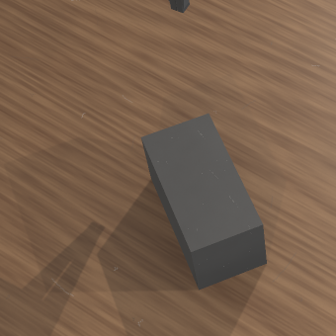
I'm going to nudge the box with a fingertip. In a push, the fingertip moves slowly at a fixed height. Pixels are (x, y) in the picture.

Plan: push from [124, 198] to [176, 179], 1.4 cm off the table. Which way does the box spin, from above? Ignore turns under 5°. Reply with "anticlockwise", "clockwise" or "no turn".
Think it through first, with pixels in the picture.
In the picture, it goes mostly right.
The center of mass is at [203, 200]. Projected to the push's height, it's at [205, 209].
The push's line passes above the center of mass.
Pushing right, above the center of mass, turns it clockwise.
Answer: clockwise
